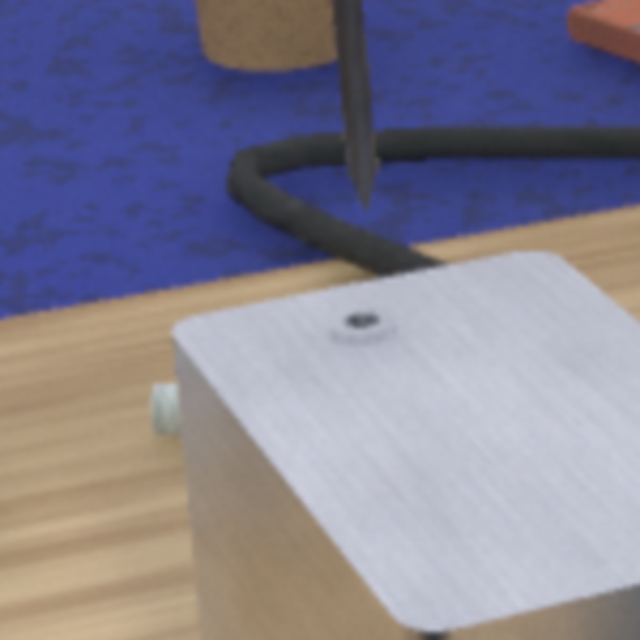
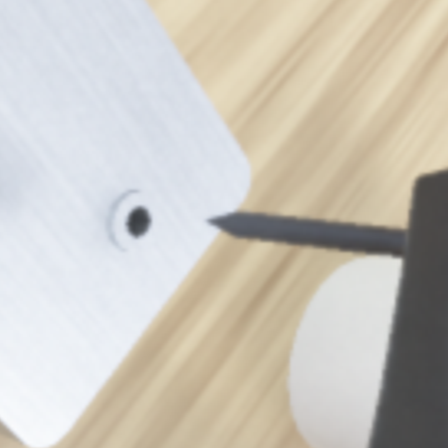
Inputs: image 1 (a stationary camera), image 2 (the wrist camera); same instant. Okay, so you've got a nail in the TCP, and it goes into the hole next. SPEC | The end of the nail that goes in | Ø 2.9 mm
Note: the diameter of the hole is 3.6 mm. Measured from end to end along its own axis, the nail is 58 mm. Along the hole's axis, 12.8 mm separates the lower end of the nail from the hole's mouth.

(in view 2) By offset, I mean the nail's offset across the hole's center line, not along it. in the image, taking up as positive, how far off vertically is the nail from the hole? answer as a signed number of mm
+2 mm
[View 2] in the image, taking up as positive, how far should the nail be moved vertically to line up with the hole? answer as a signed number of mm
-2 mm
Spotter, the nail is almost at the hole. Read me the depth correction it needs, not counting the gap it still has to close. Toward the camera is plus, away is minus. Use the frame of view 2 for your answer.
-2 mm
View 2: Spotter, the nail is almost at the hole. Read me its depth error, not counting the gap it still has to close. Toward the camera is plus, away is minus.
+2 mm
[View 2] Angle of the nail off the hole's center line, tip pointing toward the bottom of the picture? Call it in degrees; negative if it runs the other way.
3
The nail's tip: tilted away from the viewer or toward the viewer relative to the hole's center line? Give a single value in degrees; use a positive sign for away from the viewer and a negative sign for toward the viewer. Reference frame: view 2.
0
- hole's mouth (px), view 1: (361, 320)
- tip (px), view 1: (366, 210)
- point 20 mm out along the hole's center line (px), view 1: (350, 130)
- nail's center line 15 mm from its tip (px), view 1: (352, 63)
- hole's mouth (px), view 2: (138, 222)
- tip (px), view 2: (207, 220)
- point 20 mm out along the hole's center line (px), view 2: (271, 248)
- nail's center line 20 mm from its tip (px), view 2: (359, 238)
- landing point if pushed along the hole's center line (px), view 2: (124, 205)
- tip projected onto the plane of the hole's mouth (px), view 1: (372, 331)
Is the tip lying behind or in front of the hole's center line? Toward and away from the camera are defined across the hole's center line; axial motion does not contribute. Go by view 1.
in front
